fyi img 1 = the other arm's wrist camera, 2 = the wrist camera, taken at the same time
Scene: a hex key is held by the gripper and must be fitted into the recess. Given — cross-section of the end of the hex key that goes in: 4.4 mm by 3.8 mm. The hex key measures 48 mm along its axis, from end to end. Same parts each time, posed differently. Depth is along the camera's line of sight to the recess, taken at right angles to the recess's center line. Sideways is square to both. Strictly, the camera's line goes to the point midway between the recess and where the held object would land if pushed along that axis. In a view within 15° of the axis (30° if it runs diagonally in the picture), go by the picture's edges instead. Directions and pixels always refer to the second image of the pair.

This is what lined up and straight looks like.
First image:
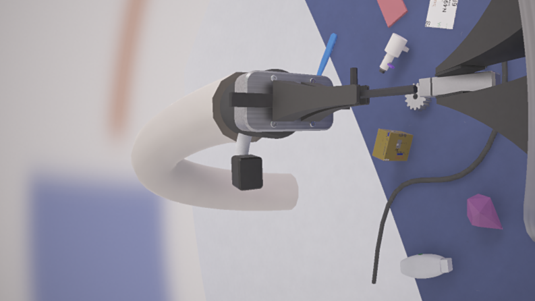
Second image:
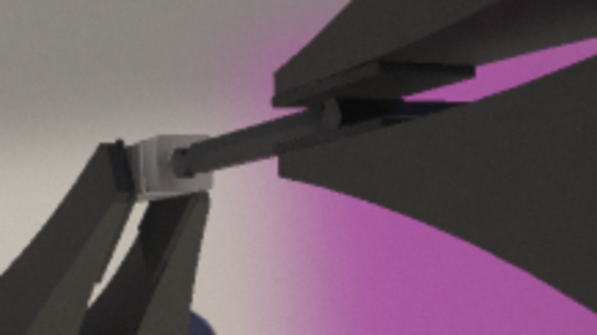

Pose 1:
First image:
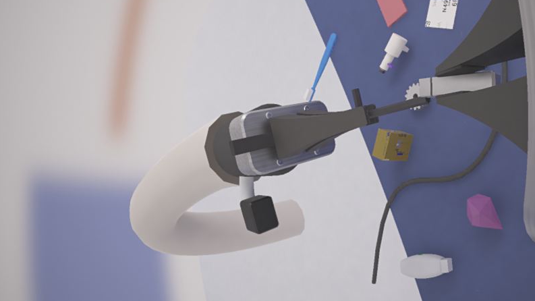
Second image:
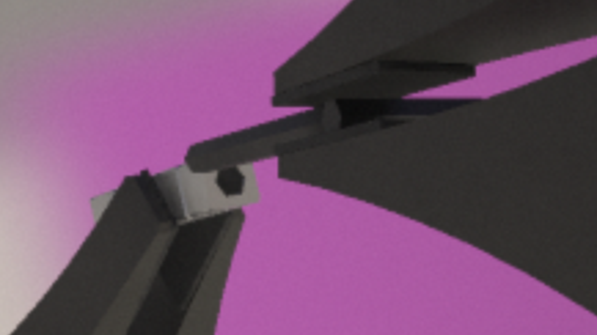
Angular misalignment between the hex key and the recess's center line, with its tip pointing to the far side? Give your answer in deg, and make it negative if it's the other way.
10.2
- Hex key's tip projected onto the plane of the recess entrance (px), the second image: [196, 159]

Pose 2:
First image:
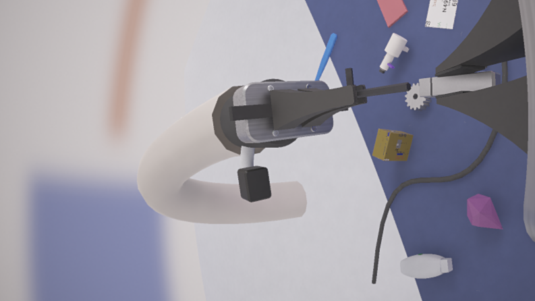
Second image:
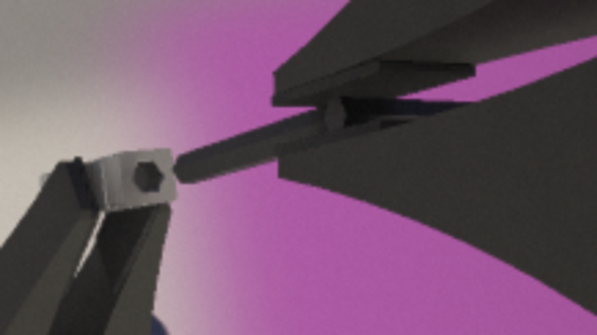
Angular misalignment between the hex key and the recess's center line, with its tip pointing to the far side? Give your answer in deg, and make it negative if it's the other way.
1.2
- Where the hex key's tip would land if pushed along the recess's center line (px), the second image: [158, 175]

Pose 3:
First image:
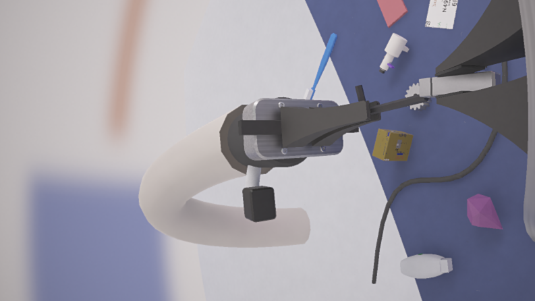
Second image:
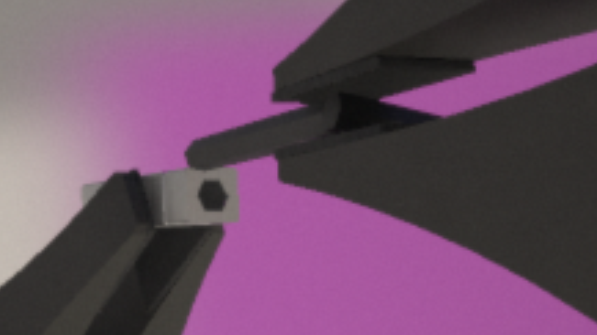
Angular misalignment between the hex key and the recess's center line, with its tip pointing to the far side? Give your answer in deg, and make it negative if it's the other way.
7.8
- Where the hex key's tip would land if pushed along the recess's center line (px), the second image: [189, 157]

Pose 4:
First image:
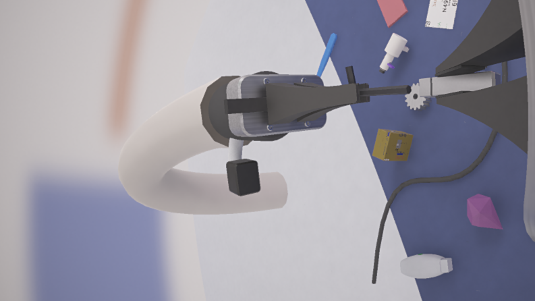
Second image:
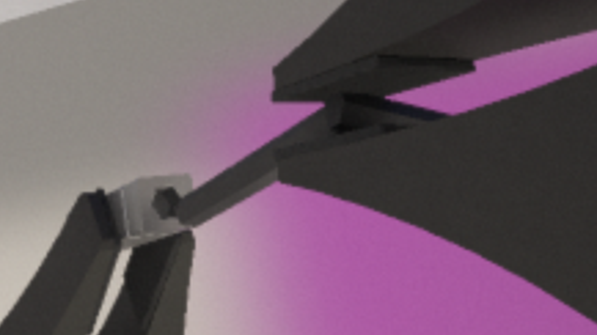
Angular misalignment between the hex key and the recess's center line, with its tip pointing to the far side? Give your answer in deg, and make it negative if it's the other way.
-3.3
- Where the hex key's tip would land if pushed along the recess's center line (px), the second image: [169, 219]
